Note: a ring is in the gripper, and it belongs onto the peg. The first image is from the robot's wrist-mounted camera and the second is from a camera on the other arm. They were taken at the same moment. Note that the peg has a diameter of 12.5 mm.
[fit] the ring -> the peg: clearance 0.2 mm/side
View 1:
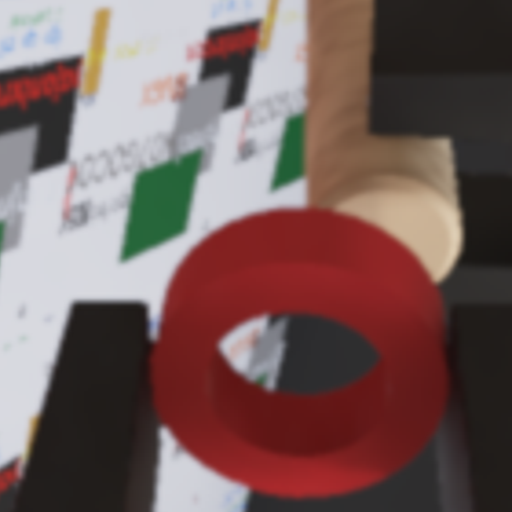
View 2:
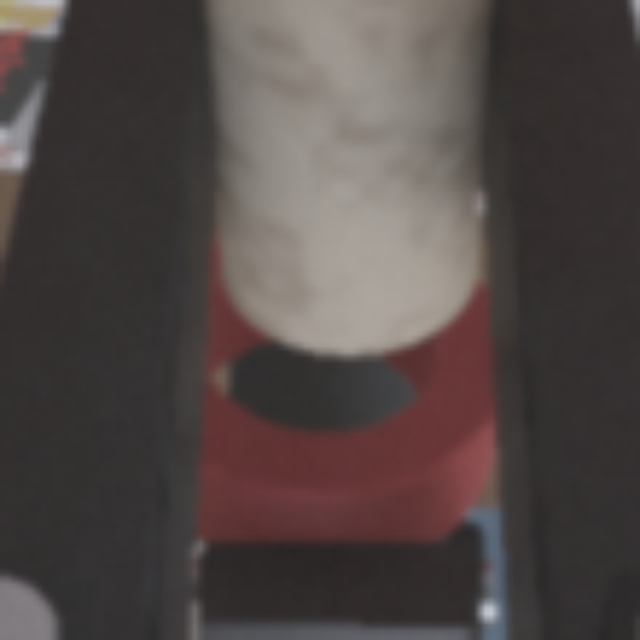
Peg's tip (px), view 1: (382, 247)
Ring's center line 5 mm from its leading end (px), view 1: (299, 368)
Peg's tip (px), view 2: (349, 271)
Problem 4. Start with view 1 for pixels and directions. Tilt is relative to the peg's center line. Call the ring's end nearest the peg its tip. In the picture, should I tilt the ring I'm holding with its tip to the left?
Yes
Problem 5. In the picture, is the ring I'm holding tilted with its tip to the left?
No
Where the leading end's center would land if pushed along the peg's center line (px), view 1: (303, 229)
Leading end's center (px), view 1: (302, 326)
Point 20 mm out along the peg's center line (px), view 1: (392, 421)
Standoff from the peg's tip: 11.8 mm
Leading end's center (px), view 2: (319, 339)
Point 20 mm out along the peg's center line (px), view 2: (349, 528)
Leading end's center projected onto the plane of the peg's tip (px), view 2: (317, 181)
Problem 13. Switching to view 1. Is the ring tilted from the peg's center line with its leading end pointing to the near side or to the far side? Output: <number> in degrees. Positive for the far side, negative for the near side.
4.2
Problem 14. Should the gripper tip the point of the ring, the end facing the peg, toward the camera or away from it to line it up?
Toward the camera
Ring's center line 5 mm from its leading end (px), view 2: (314, 398)
